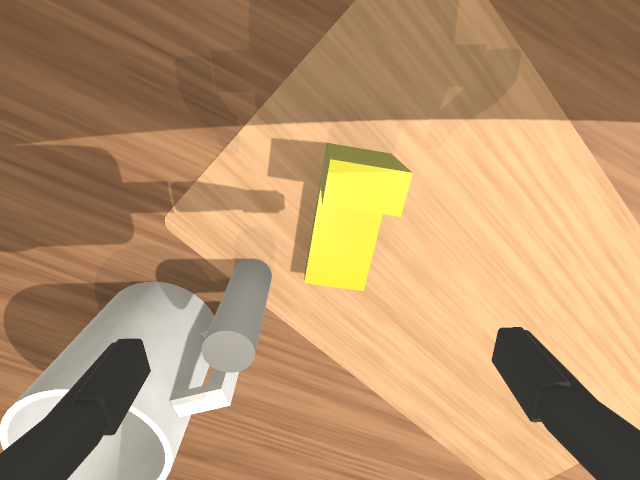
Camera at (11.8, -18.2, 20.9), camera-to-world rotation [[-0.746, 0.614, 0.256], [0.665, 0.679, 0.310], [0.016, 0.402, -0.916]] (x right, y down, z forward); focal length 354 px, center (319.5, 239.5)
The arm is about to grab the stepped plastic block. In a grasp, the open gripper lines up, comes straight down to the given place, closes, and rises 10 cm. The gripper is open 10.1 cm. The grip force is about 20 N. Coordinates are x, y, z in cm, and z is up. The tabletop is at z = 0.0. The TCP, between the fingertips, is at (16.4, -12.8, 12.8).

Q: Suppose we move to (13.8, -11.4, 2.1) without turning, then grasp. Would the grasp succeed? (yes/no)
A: no
